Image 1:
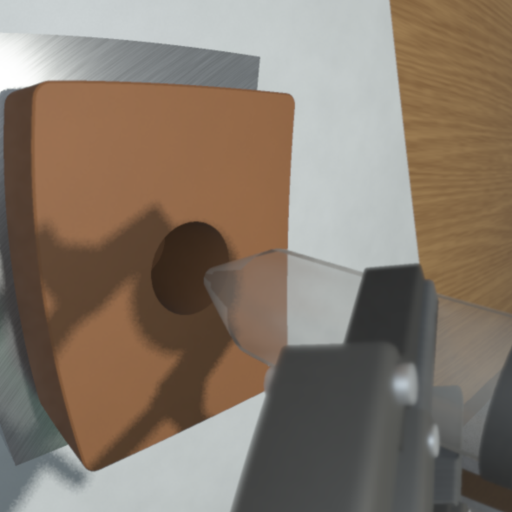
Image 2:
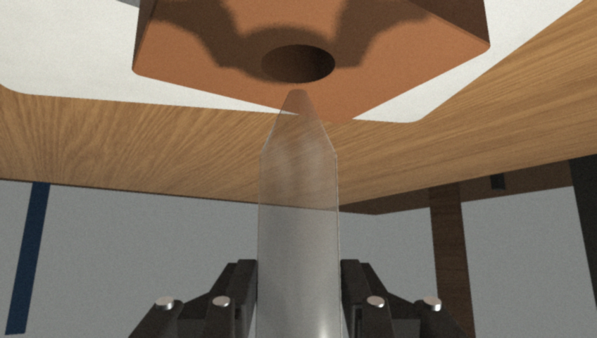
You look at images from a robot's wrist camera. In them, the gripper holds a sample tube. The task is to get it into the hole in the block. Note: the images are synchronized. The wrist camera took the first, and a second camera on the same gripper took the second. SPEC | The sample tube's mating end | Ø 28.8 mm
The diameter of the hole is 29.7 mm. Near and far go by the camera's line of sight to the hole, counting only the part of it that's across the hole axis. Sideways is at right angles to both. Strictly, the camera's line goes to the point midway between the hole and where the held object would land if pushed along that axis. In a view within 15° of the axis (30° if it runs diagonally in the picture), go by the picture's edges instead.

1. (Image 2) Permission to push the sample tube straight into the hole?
Yes. It's lined up and straight, so push it straight in.

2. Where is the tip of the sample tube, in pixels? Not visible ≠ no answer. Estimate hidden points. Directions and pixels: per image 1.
(213, 278)

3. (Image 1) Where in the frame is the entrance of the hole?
(192, 269)

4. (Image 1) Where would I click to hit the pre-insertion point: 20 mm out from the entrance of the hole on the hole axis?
(229, 285)

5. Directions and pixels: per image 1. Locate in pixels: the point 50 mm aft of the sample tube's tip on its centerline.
(343, 332)

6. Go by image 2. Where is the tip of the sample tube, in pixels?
(297, 93)

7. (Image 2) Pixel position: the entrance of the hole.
(298, 65)

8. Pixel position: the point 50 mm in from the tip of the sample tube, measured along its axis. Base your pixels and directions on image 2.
(298, 221)

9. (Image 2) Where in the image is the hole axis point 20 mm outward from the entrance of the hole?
(298, 112)

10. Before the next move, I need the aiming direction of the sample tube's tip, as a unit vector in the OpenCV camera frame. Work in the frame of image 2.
[0.00, -0.97, 0.25]

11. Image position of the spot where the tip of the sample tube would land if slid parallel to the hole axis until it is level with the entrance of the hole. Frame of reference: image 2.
(297, 65)

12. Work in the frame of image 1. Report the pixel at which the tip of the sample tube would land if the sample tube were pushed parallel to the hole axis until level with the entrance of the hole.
(192, 269)
